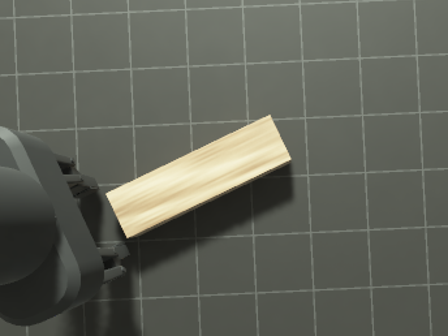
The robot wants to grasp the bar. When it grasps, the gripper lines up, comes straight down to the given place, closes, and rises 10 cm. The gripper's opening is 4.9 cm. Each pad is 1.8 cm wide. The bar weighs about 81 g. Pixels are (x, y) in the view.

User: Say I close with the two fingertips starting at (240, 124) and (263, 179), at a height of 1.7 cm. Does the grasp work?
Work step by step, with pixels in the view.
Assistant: Way in: clear.
The fingers overlap it by 0.6 cm from their tips.
Width at the pads: 4.0 cm
Once gripped, the pads press on it head-on.
Weight: about 81 g
Center of mass: (201, 177), 4.7 cm horizontally from the middle of where it's gripped
The pads can hold that.
Answer: Yes
